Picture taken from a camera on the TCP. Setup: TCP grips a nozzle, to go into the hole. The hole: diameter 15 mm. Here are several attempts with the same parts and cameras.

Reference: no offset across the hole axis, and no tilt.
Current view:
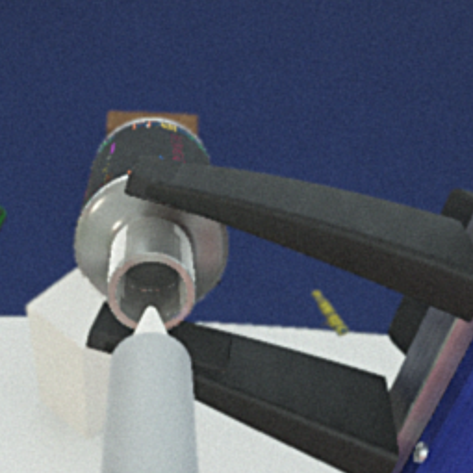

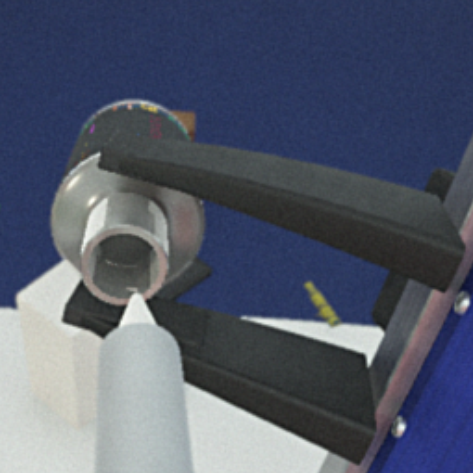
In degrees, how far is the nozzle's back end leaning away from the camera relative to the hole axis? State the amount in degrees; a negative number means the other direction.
2
